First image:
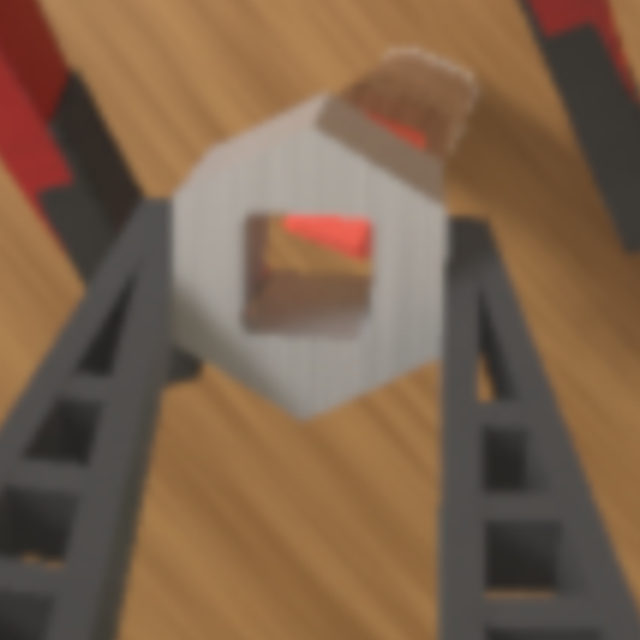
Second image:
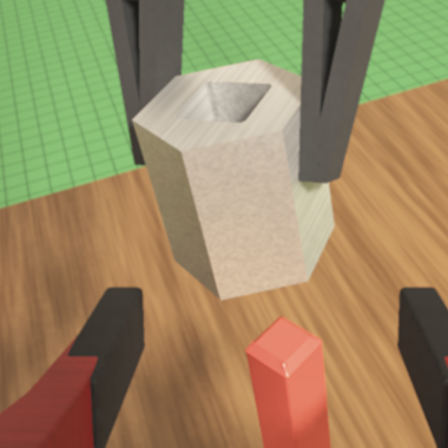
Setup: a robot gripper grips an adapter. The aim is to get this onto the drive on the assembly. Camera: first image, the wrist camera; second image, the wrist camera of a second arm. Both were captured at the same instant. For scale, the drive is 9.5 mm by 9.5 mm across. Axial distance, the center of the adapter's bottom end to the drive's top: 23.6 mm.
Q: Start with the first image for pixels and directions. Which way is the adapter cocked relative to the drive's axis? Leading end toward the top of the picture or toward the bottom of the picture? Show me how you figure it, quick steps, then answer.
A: Leading end at (323, 219)
20 mm back along its center line: (310, 266)
If it were straight, that would be at (292, 258)
The difference has a component of 7.0 px toward the bottom of the picture
At about 12.19 px/mm, that's 7.0 / 12.19 = 0.6 mm
Its back end leans asin(0.6 / 20) = 2° that way, so its leading end points toward the top of the picture
Final answer: Up

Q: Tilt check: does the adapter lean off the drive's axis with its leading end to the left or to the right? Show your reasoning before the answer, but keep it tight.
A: Leading end at (323, 219)
20 mm back along its center line: (310, 266)
If it were straight, that would be at (292, 258)
The difference has a component of 17.2 px to the right
At about 12.74 px/mm, that's 17.2 / 12.74 = 1.4 mm
Its back end leans asin(1.4 / 20) = 4° that way, so its leading end points to the left
Final answer: Left

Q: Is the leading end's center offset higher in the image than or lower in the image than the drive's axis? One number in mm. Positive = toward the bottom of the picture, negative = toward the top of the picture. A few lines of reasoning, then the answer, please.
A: Leading end at (323, 219), drive at (340, 208)
Gap along the axis ≈ 23.6 mm
Pushed straight on, it lands at (351, 184)
Its miss has a component of 24.1 px toward the top of the picture
Scale that way ≈ 9.35 px/mm
Offset = 24.1 / 9.35 = 2.6 mm
Final answer: -2.6

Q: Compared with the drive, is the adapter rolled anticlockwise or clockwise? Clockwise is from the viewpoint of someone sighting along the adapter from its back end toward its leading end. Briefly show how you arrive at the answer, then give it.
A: Across its leading end, its midline runs from (209, 212) to (439, 225)
Matched to the drive, that would run from (217, 175) to (430, 261)
So it's rolled about 20° anticlockwise
Final answer: Anticlockwise
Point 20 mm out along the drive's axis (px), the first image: (316, 240)
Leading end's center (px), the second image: (255, 244)
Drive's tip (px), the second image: (282, 339)
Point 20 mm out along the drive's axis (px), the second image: (270, 252)
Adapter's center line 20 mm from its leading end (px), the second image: (229, 127)
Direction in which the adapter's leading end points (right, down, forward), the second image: [0.15, 0.83, 0.54]
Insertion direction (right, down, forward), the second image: [0.10, 0.80, 0.59]
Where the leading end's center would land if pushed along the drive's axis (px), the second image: (271, 350)

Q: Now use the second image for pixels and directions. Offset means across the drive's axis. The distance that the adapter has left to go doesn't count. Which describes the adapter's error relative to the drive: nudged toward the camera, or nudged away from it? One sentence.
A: It's nudged toward the camera.
